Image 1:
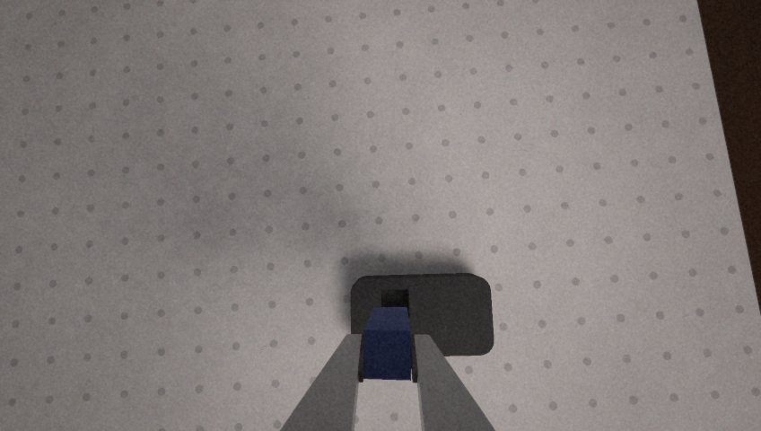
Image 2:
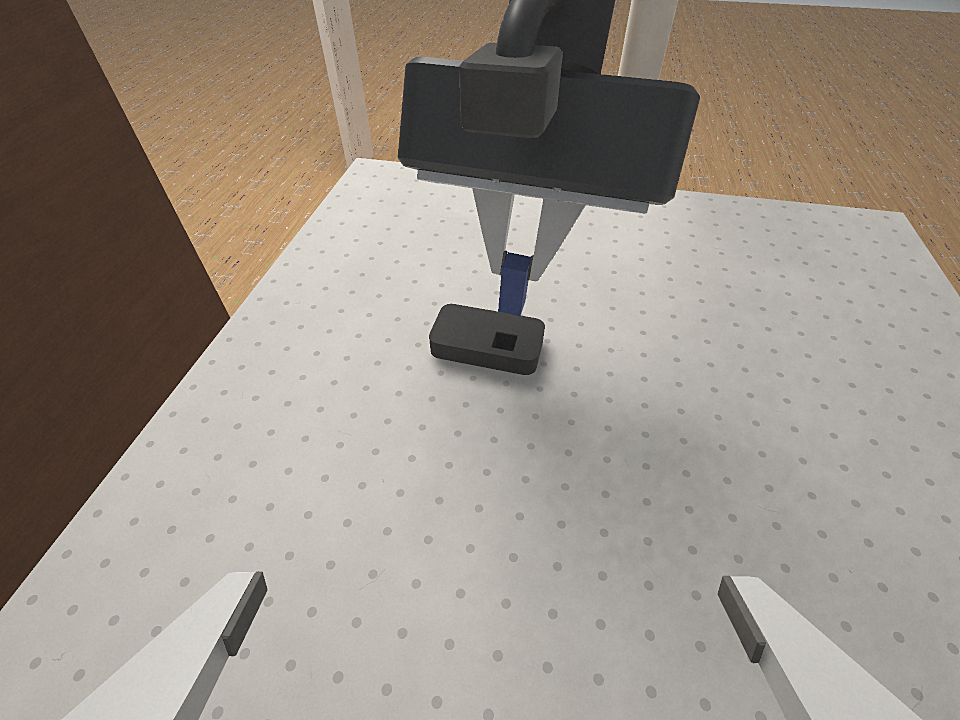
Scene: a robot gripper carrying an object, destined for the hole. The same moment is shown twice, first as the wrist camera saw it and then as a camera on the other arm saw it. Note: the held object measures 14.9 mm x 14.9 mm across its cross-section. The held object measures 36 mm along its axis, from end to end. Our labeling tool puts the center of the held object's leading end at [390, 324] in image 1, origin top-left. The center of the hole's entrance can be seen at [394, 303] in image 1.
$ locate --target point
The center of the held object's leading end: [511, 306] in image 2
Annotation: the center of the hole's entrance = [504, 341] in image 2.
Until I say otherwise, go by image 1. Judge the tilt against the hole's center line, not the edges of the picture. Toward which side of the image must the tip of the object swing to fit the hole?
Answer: Left

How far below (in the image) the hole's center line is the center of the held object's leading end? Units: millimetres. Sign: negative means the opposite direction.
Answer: 2.3

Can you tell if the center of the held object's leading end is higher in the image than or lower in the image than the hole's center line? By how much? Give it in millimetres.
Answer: 2.3 mm lower
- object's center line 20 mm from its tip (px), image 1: [388, 338]
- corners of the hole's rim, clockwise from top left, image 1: [381, 290], [408, 289], [409, 317], [381, 317]
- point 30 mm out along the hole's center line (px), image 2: [506, 309]
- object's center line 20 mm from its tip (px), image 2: [514, 283]
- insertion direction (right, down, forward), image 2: [0.00, 0.66, 0.75]
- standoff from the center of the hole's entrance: 31.2 mm
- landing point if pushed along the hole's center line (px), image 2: [509, 339]
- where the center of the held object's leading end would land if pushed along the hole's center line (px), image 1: [389, 307]

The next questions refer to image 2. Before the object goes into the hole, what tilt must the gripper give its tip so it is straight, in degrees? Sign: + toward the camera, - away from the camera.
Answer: +2.1°

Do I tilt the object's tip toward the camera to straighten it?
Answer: Yes.
